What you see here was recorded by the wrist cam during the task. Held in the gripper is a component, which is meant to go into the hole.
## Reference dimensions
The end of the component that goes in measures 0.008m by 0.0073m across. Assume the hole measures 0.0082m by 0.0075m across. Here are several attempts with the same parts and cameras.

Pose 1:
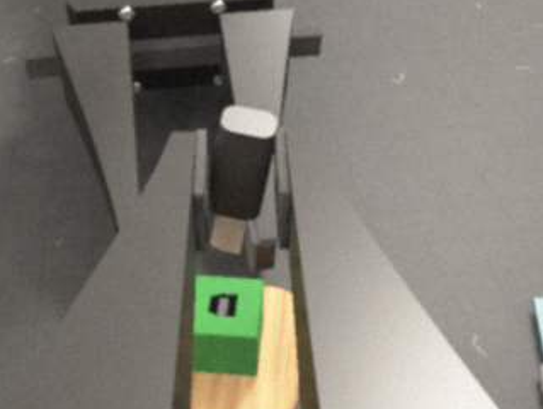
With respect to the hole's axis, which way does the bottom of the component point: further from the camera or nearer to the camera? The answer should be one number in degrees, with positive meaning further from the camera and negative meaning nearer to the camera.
4
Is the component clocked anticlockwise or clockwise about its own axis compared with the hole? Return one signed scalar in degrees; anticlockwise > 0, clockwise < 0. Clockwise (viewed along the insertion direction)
-2
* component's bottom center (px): (227, 240)

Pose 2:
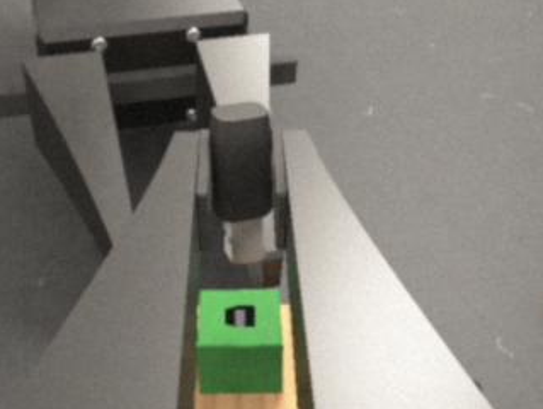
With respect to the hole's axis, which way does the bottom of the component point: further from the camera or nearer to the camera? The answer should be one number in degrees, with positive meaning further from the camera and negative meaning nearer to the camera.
-3
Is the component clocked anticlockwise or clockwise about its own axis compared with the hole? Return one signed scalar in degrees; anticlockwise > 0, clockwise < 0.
18
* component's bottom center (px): (243, 254)

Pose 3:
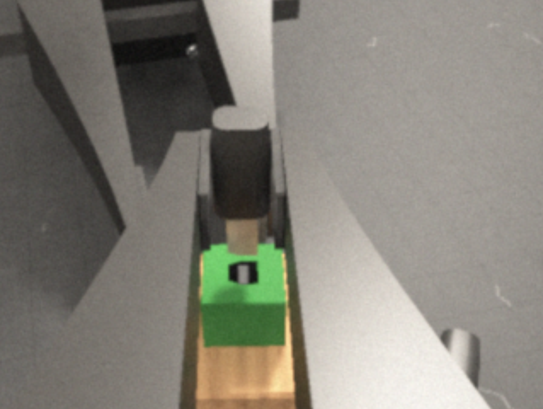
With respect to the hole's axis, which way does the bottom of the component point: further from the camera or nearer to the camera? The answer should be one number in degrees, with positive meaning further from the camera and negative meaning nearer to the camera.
0
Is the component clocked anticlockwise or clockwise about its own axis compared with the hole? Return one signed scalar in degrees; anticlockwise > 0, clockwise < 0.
0
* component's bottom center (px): (242, 245)

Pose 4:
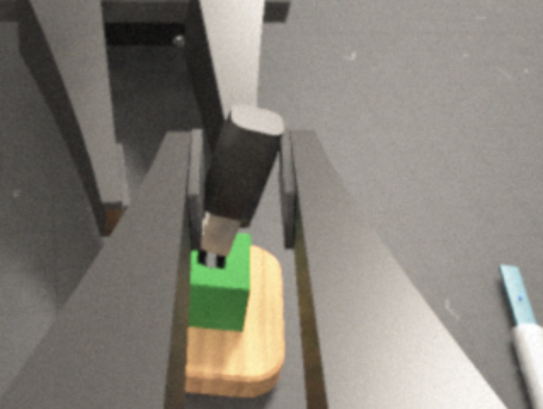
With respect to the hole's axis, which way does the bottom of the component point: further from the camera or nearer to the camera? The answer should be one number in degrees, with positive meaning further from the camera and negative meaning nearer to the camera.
-1
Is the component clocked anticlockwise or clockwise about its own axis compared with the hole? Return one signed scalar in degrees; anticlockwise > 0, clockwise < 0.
1
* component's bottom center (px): (213, 242)

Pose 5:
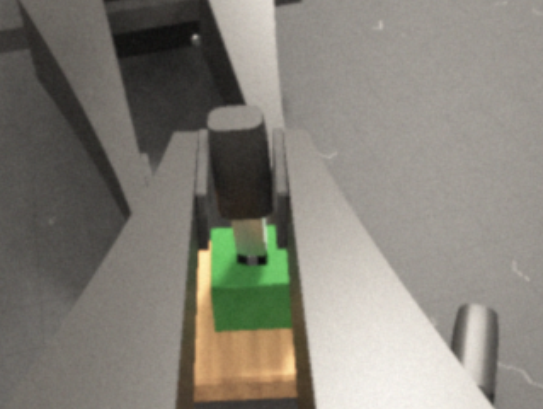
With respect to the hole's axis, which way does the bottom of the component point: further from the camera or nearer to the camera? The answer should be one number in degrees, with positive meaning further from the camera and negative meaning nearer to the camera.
0
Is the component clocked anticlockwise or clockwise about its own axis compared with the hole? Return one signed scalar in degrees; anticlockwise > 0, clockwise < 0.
-3
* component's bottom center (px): (251, 245)

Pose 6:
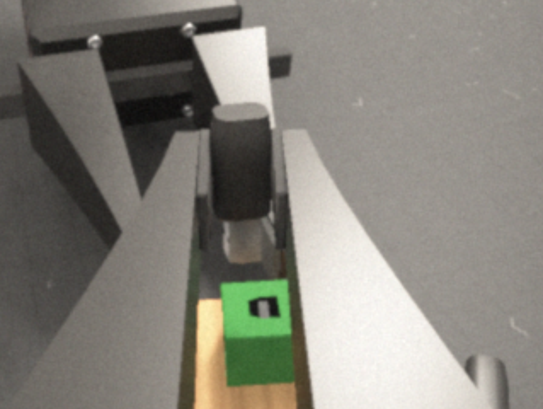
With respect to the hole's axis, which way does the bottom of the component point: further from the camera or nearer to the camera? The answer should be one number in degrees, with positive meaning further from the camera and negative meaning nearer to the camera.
-2
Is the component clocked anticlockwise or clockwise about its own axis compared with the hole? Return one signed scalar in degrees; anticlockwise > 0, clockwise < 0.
9
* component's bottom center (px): (241, 254)
